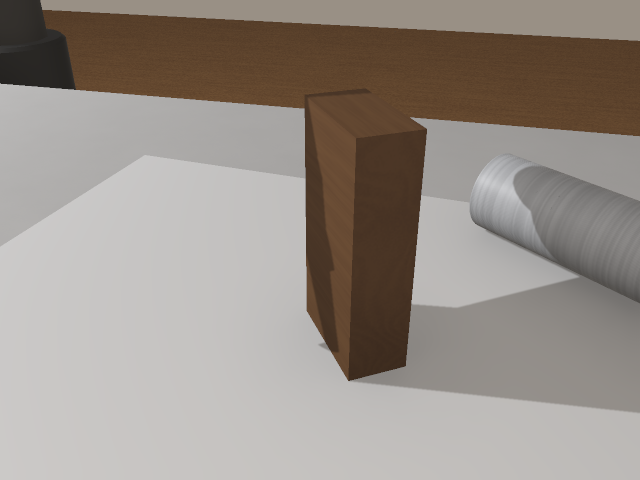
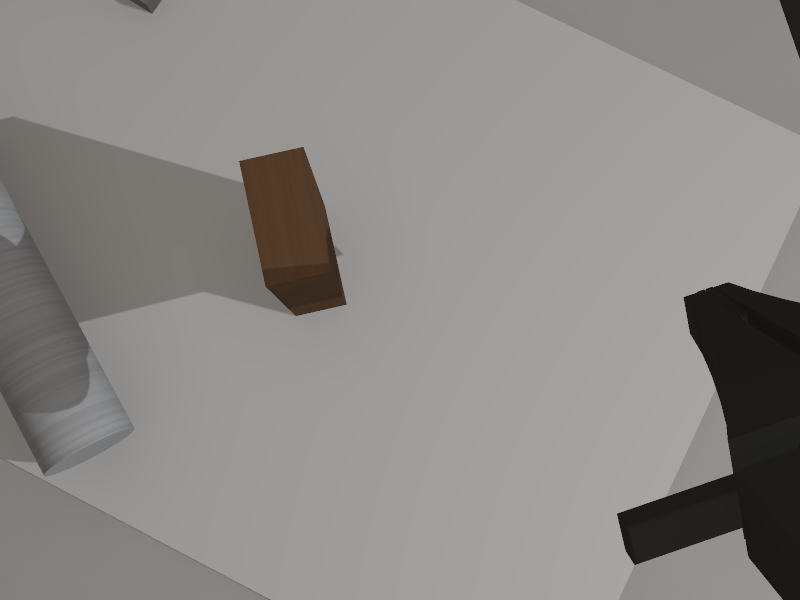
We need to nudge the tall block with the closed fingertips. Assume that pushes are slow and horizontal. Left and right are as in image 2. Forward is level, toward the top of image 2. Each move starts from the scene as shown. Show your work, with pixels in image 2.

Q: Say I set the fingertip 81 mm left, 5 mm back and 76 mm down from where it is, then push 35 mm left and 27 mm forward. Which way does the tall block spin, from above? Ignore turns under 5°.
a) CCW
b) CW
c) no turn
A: Center of mass: (299, 241)
Path: (419, 344) to (325, 271)
The line of the push goes through the center of mass.
The fingertip meets that side 51° from head-on, so it slides along it, and the force ends up left of the center of mass.
That turns it clockwise.
Answer: b

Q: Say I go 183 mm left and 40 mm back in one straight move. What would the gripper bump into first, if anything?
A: Path of the gripper's tip: (707, 306) to (66, 446)
Height above the table: 85 mm to 85 mm
Nothing is in the way.
Answer: Nothing
